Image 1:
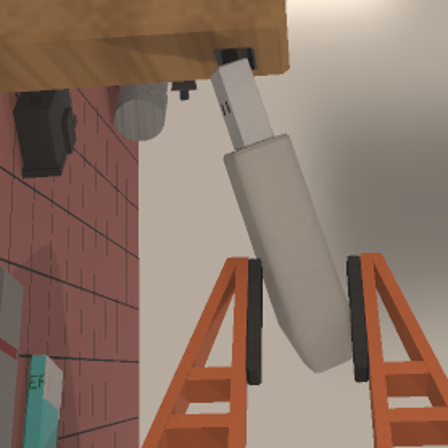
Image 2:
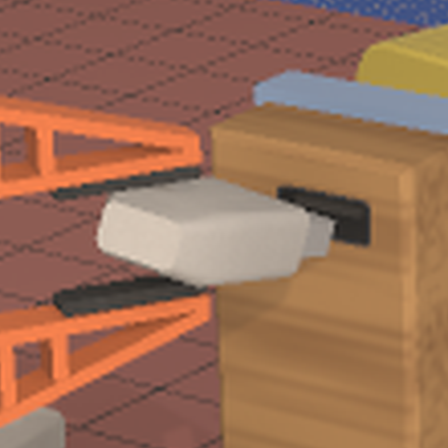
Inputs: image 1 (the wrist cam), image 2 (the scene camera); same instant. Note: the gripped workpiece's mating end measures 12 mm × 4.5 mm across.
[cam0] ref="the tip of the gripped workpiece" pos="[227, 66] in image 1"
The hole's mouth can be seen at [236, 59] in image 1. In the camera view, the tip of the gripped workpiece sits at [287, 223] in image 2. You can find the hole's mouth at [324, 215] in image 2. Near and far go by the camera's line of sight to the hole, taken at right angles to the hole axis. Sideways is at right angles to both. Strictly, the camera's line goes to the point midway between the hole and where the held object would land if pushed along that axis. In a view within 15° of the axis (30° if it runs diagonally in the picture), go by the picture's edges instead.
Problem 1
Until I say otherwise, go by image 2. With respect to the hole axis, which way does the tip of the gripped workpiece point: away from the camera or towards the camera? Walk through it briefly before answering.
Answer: Tip at [287, 223]
30 mm back along its center line: [187, 231]
If it were straight, that would be at [141, 294]
The difference has a component of 59.6 px towards the camera
At about 6.55 px/mm, that's 59.6 / 6.55 = 9.1 mm
Its tail end leans asin(9.1 / 30) = 18° that way, so its tip points away from the camera
=> Away
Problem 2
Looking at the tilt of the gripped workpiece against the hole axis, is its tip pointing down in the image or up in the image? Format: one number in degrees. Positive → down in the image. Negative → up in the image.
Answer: 8
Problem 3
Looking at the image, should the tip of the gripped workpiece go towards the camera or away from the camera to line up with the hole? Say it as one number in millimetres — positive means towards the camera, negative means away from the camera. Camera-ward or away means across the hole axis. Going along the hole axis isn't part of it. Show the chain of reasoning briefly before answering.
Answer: Image 2: tip at [287, 223], hole at [324, 215]
Image 1: tip at [227, 66], hole at [236, 59]
Let g be the gap along the axis, d the offset away from image 2's camera, and s the offset downward in image 2
s ≈ -1.1 mm
In image 2 it looks 4.4 mm out along the axis: 0.62 g + 0.78 d = 4.4
In image 1 it looks 1.0 mm out along the axis: 0.97 g - 0.21 d + 0.14 s = 1.0
Solving: g = 2.1 mm, d = 4.0 mm
=> 4.0
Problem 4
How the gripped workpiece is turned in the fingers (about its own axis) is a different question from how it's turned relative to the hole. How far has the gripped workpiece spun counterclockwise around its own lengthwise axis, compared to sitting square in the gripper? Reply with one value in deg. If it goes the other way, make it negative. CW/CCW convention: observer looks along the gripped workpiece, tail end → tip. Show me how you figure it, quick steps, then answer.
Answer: Across its tip, its midline runs from [282, 241] to [291, 205]
Square in the fingers, that would run from [285, 242] to [288, 205]
So it's rolled about 12° clockwise
=> -12
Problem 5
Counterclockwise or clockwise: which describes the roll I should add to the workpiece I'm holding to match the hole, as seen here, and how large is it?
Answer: Counterclockwise, 10°.
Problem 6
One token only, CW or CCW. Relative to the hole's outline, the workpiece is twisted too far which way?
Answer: CW
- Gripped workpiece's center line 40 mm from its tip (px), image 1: [319, 334]
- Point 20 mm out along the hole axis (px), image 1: [242, 193]
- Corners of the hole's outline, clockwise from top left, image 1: [215, 49], [250, 47], [255, 69], [222, 71]
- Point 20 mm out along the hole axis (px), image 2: [229, 262]
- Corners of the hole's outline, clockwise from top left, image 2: [280, 186], [367, 204], [368, 245], [281, 227]
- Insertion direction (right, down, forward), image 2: [0.66, -0.19, 0.72]
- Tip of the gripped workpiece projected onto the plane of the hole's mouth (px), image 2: [296, 218]
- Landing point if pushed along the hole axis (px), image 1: [226, 53]
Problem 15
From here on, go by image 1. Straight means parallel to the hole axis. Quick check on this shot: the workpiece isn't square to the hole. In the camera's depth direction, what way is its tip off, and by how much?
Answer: Toward the camera, 10°
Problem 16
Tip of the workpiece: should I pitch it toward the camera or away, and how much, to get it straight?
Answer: Away, 10°
